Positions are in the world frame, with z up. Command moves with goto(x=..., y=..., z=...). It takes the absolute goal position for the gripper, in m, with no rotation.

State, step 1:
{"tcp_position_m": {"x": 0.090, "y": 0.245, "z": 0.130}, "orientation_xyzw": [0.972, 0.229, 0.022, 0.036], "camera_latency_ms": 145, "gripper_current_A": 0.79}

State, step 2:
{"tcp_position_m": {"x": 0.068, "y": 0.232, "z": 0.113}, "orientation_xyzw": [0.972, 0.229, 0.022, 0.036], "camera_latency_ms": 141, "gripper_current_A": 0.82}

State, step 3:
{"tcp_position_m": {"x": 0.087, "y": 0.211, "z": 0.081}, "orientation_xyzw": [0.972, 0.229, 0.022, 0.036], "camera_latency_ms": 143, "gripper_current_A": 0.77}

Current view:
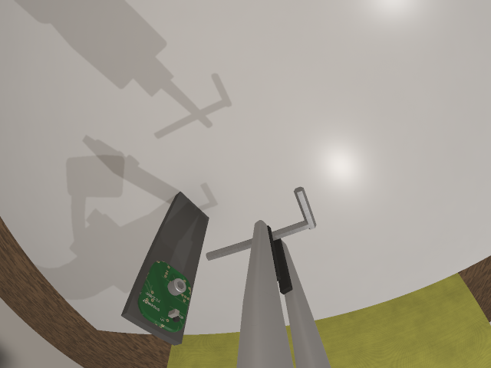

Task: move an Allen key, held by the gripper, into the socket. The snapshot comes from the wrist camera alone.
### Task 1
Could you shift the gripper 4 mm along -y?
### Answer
goto(x=0.087, y=0.207, z=0.081)
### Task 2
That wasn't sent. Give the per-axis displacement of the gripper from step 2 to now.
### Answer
{"x": 0.019, "y": -0.021, "z": -0.032}
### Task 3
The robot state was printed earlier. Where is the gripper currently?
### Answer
{"x": 0.087, "y": 0.211, "z": 0.081}
